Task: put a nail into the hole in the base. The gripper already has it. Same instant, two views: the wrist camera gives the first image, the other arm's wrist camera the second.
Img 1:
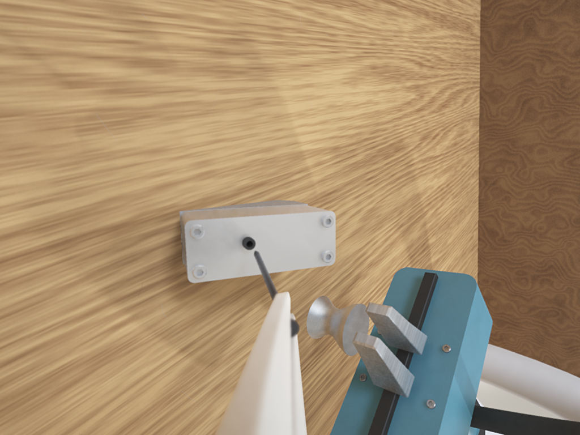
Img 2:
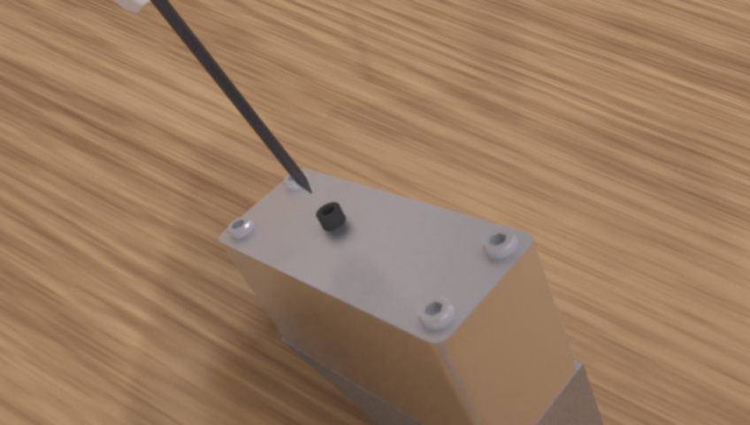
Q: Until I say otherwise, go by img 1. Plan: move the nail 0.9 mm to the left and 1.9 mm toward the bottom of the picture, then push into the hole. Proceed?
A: No. That move goes the wrong way. Tilt the nail's back end 6 deg to the right and 7 deg toward the top of the picture, pivoting on its tip. Shift the nail 0.9 mm to the left and 1.9 mm toward the top of the picture. Then slide it straight in.
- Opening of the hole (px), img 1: [249, 244]
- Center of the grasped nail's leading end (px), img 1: [255, 250]
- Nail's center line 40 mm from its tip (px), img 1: [271, 287]
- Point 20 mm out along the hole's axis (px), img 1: [260, 253]
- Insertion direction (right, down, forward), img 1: [-0.35, -0.13, 0.93]
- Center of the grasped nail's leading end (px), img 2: [311, 193]
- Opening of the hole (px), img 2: [327, 210]
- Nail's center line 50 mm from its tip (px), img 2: [165, 8]
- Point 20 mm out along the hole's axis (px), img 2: [290, 141]
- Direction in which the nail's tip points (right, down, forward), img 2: [0.51, 0.69, 0.51]
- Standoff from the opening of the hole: 7.0 mm
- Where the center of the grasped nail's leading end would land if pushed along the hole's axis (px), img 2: [324, 216]
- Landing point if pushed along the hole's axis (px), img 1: [251, 247]
